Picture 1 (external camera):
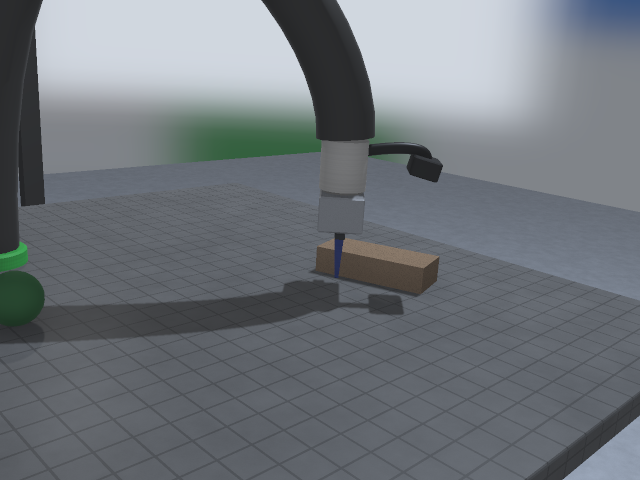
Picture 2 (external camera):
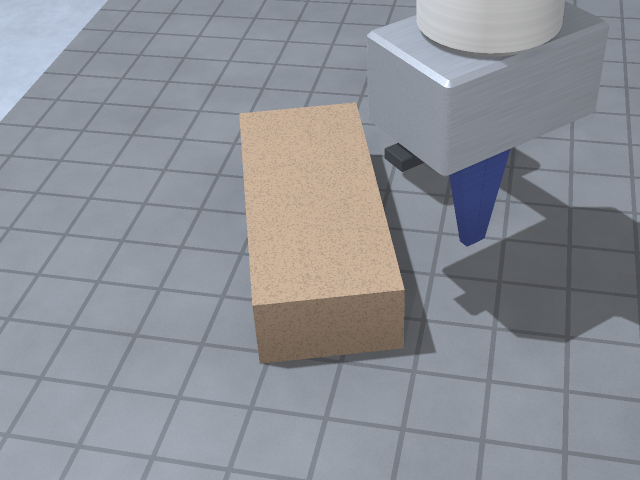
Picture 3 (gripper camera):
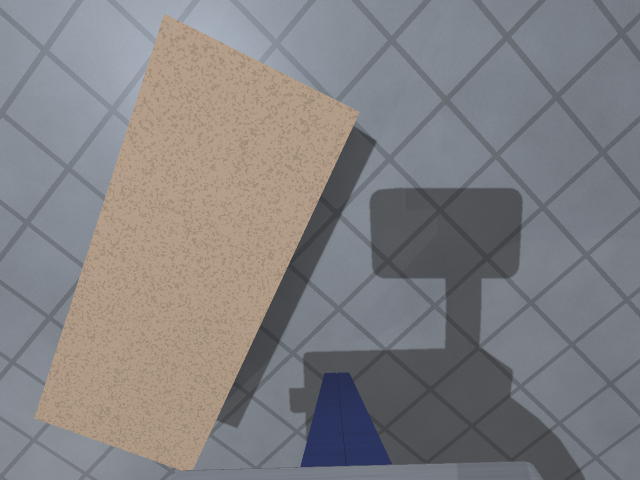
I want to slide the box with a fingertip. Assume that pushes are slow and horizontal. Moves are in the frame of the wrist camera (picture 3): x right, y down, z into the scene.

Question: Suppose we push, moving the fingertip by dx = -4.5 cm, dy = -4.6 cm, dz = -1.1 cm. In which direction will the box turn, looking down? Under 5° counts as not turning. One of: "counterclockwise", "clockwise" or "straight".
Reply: straight

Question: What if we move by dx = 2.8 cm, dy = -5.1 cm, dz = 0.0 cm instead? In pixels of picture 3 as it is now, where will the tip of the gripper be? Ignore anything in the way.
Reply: (399, 261)
